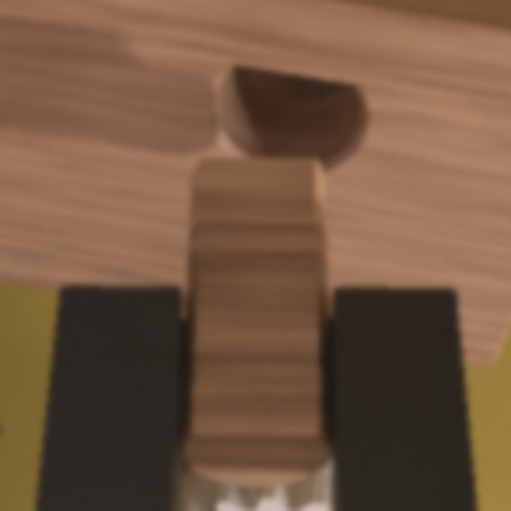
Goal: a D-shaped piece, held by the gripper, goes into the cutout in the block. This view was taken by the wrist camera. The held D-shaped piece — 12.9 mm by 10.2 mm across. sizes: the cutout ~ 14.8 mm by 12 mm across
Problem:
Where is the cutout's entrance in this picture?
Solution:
(287, 115)
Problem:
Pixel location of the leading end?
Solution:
(257, 180)
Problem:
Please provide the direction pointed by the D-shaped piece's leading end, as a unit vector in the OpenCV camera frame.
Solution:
[0.02, -0.83, 0.56]
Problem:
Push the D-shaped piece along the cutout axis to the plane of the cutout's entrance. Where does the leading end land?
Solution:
(267, 128)
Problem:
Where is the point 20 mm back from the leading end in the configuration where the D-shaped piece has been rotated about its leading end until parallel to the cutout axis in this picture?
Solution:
(231, 331)
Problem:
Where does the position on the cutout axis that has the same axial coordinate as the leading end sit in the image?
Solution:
(279, 167)
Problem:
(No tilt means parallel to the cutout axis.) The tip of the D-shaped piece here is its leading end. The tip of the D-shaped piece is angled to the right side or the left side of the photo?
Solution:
It is angled to the left side.
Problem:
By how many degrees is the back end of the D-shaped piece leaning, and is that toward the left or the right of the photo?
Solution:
7.2°, toward the right.
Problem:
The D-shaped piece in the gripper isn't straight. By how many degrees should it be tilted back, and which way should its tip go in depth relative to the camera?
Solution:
7.8°, tip away from the camera
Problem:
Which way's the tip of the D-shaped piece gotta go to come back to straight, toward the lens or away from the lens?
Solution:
Away
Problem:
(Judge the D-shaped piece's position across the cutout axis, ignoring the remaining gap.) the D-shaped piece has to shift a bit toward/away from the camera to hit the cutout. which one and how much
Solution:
toward, 2.0 mm
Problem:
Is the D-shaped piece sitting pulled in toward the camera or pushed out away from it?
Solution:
Pushed out away from the camera, 2.0 mm.
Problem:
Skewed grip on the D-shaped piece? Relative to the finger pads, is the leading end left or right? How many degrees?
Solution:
0.0°
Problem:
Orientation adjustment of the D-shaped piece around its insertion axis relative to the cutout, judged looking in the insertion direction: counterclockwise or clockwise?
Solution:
clockwise
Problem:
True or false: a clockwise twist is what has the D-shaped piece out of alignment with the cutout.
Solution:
False
